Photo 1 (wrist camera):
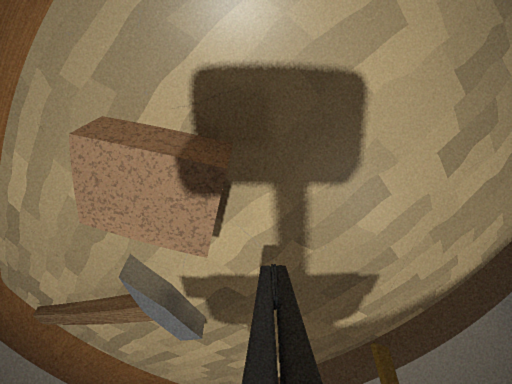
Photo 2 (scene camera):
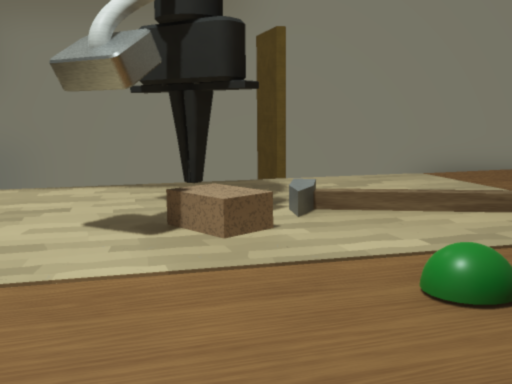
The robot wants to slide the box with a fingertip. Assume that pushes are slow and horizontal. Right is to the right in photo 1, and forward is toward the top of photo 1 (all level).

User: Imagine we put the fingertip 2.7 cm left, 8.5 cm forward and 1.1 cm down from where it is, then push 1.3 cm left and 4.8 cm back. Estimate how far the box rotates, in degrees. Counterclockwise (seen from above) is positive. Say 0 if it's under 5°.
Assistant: -35
